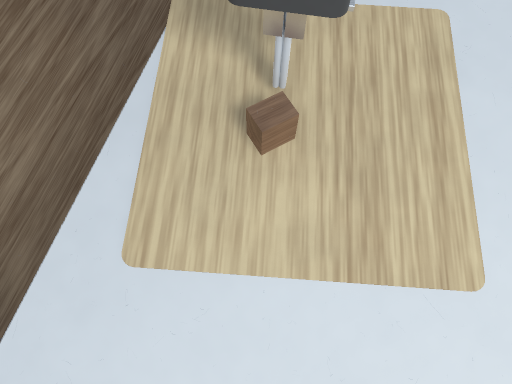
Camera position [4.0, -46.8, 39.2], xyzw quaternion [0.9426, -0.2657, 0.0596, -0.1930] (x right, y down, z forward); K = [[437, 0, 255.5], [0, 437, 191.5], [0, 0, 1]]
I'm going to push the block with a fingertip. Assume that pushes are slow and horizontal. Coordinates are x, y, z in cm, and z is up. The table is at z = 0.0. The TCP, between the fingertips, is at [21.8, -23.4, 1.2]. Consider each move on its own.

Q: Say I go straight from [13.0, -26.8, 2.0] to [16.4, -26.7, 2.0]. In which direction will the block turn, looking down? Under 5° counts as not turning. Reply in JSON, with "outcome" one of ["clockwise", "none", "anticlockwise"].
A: {"outcome": "clockwise"}

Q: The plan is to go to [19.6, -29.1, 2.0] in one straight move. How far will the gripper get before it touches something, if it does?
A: About 2.9 cm

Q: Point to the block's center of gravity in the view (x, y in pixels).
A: [271, 124]

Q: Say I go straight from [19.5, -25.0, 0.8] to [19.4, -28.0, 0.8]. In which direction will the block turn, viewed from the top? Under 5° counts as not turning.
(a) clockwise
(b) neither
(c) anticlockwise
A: a

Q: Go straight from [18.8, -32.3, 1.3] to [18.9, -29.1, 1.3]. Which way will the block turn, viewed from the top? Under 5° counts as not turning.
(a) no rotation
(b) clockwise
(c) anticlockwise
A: c

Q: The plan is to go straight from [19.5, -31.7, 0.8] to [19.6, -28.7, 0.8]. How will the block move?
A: It slides, and turns counterclockwise by about 35° (seen from above).
